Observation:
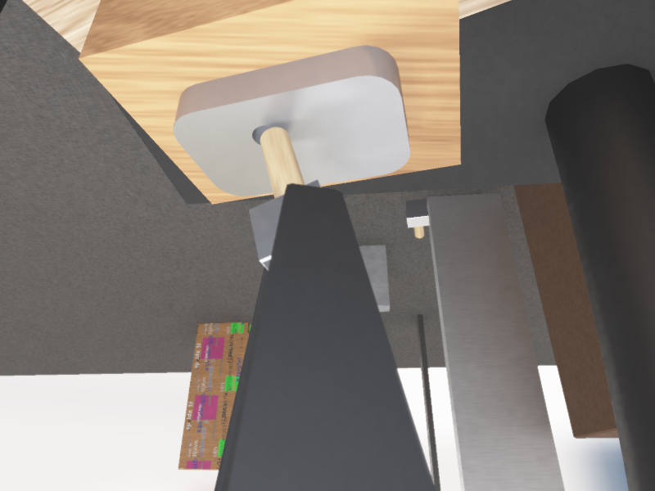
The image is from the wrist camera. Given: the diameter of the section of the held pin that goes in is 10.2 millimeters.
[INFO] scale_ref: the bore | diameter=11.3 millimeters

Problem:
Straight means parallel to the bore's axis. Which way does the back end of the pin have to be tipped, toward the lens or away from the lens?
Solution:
Away from the lens

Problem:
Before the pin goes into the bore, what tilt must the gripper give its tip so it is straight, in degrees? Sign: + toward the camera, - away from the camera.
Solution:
+12°

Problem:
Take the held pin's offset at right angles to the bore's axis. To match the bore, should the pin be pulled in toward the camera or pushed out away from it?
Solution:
Pushed out

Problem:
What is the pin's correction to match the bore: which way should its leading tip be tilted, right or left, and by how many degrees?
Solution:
Right, 13 degrees

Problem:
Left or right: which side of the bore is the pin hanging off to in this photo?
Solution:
right

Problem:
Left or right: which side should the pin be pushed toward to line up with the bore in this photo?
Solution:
left

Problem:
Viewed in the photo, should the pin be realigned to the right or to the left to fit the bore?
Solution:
Left
